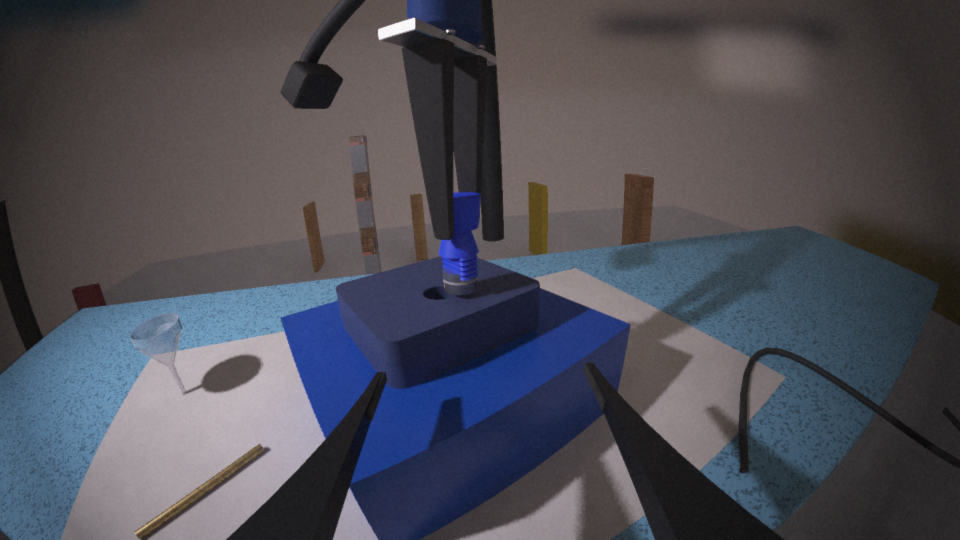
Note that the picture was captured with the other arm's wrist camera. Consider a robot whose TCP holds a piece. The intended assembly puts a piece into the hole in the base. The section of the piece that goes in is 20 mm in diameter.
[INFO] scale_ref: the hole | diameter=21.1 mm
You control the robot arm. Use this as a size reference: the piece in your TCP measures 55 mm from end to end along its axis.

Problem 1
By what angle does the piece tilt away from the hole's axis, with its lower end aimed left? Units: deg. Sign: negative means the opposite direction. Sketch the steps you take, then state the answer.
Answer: Lower end at [461, 288]
50 mm back along its center line: [455, 204]
If it were straight, that would be at [455, 204]
The difference has a component of 0.0 px right
At about 1.83 px/mm, that's 0.0 / 1.83 = 0.0 mm
Its rear end leans asin(0.0 / 50) = 0° that way
Answer: 0
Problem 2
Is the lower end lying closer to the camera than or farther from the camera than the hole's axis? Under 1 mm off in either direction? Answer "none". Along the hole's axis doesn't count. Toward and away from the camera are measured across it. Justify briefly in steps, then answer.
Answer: Lower end at [461, 288], hole at [440, 291]
Gap along the axis ≈ 3.6 mm
Pushed straight in, it lands at [461, 294]
Its miss has a component of 3.9 px closer to the camera
Scale that way ≈ 0.68 px/mm
Offset = 3.9 / 0.68 = 5.7 mm
Answer: Closer
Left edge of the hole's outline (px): [423, 293]
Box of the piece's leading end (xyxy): [445, 282, 477, 295]
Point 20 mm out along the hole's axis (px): [437, 260]
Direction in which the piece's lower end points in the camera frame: [0.05, 0.94, 0.34]
